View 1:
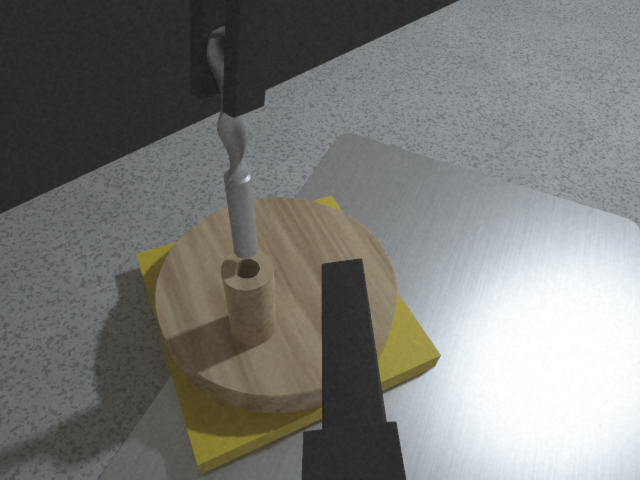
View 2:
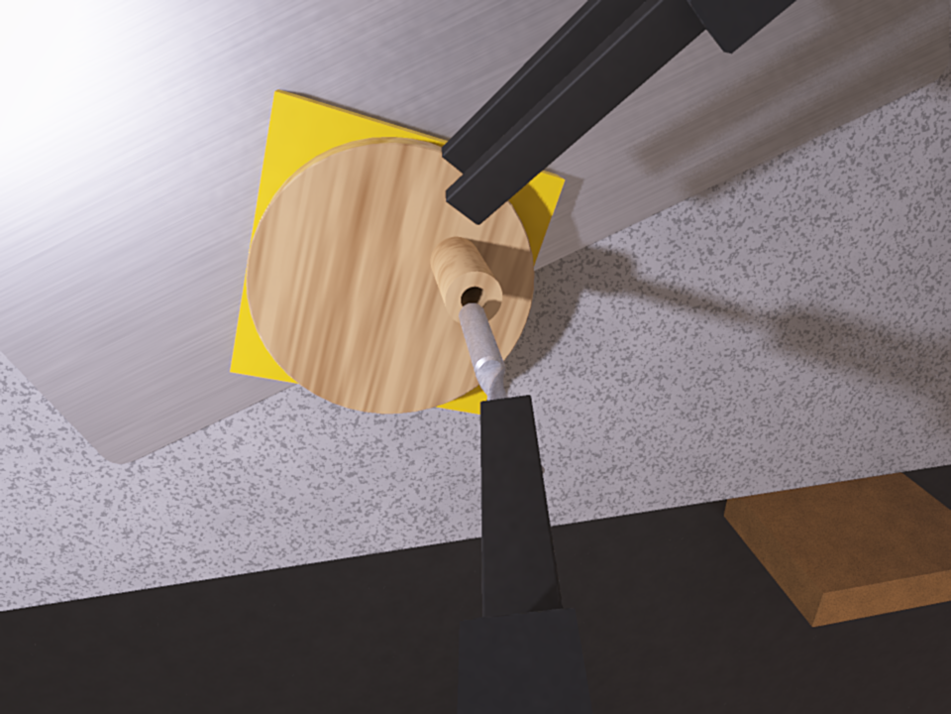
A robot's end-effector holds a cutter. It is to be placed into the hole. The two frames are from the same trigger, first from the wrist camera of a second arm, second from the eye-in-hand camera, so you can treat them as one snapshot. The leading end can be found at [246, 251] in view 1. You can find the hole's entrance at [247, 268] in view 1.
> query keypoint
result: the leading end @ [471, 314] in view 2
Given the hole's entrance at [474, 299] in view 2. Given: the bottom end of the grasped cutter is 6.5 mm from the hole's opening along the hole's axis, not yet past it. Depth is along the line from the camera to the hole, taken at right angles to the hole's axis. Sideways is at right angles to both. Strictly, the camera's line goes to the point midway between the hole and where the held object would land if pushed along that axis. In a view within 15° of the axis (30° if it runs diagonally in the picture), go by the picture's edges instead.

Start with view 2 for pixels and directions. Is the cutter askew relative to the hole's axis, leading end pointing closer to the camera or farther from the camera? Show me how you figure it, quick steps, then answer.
If it were straight, the cutter would be seen about 25° from end-on
It's seen about 27° from end-on
Its tail end leans 27 - 25 = 2° farther from the camera, so its leading end points closer to the camera
Answer: closer

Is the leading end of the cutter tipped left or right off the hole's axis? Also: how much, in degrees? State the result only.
right, 3 degrees

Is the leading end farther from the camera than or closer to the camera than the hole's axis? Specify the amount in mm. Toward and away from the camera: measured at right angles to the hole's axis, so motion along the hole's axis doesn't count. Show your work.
View 2: leading end at [471, 314], hole at [474, 299]
View 1: leading end at [246, 251], hole at [247, 268]
Let g be the gap along the axis, d the offset away from view 2's camera, and s the offset to the right in view 2
s ≈ -3.1 mm
In view 2 it looks 4.3 mm out along the axis: 0.41 g + 0.91 d + 0.02 s = 4.3
In view 1 it looks 6.8 mm out along the axis: 0.61 g + 0.45 d - 0.65 s = 6.8
Solving: g = 6.5 mm, d = 1.9 mm
Answer: farther, 1.9 mm

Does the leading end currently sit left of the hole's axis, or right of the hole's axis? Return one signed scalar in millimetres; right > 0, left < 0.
-3.1
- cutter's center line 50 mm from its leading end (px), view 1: [234, 146]
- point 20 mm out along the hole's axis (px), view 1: [243, 235]
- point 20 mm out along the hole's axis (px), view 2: [484, 321]
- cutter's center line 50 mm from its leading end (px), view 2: [497, 391]
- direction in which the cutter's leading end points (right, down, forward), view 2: [-0.15, -0.50, 0.85]
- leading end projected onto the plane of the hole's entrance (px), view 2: [468, 307]
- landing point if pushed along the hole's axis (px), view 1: [247, 261]
